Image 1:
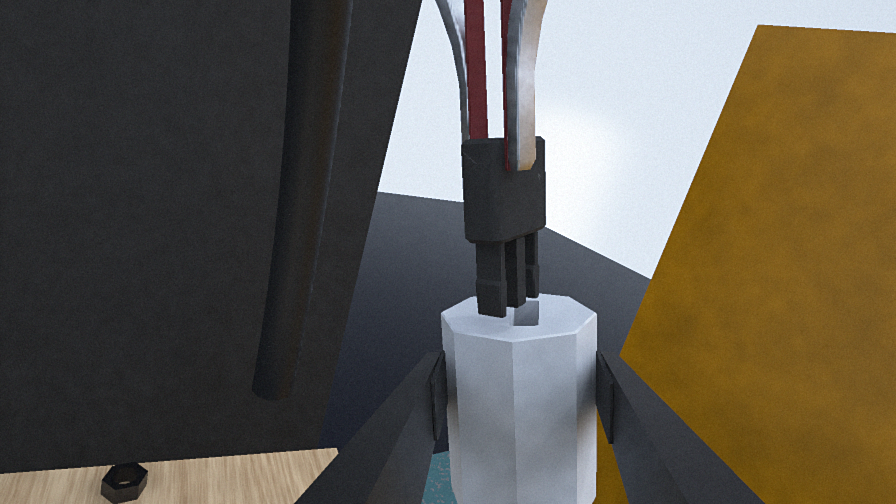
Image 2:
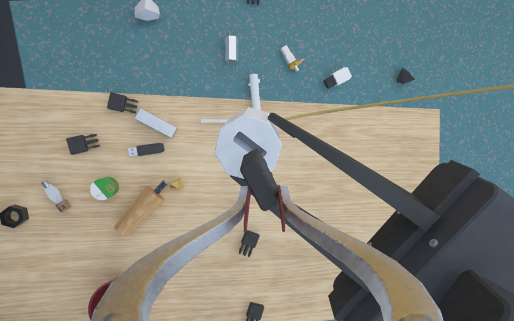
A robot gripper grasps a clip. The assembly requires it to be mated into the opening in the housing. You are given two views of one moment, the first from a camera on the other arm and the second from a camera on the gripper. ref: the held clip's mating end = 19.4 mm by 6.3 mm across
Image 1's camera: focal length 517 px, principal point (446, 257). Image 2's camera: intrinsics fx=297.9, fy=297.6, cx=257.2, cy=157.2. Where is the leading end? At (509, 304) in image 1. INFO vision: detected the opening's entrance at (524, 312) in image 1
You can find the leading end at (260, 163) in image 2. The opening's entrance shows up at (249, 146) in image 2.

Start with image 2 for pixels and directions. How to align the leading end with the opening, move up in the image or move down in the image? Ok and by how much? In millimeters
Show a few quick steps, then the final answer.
Leading end at (260, 163), opening at (249, 146)
Gap along the axis ≈ 5.0 mm
Pushed straight in, it lands at (260, 161)
Its miss has a component of 14.7 px down in the image
Scale that way ≈ 1.72 px/mm
Offset = 14.7 / 1.72 = 8.5 mm
So: up, 8.5 mm

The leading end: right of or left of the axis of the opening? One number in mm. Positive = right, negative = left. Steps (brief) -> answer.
Leading end at (260, 163), opening at (249, 146)
Gap along the axis ≈ 5.0 mm
Pushed straight in, it lands at (260, 161)
Its miss has a component of 11.0 px right
Scale that way ≈ 1.77 px/mm
Offset = 11.0 / 1.77 = 6.2 mm
So: 6.2

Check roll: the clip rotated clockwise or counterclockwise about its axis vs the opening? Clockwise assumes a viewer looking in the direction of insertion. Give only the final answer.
clockwise

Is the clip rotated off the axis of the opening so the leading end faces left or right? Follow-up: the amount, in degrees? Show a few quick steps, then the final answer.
Leading end at (260, 163)
30 mm back along its center line: (260, 181)
If it were straight, that would be at (259, 181)
The difference has a component of 0.5 px right
At about 2.21 px/mm, that's 0.5 / 2.21 = 0.2 mm
Its tail end leans asin(0.2 / 30) = 0° that way
So: 0 deg

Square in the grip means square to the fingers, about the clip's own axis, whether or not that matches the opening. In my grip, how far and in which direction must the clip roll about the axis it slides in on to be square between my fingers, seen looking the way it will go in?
26° clockwise

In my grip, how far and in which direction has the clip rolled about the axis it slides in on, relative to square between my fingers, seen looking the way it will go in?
26° counterclockwise
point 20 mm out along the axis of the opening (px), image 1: (522, 232)
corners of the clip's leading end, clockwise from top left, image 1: (477, 314), (515, 293), (539, 296), (502, 318)
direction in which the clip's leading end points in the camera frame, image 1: [0.05, 0.98, 0.21]
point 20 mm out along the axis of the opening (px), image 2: (247, 154)
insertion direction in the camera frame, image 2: [0.03, -0.25, 0.97]
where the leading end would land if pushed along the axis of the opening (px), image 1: (510, 325)
